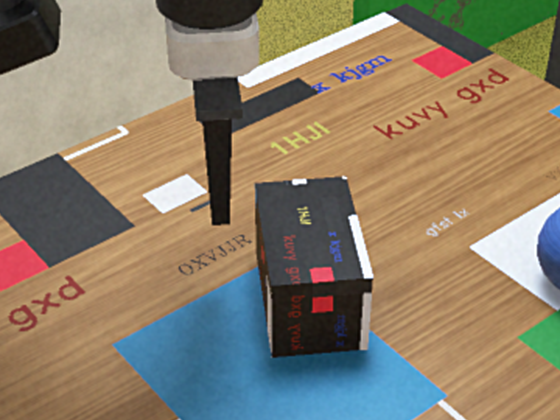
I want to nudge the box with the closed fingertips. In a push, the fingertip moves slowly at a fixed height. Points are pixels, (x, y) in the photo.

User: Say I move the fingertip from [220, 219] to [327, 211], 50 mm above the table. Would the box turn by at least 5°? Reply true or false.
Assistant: true
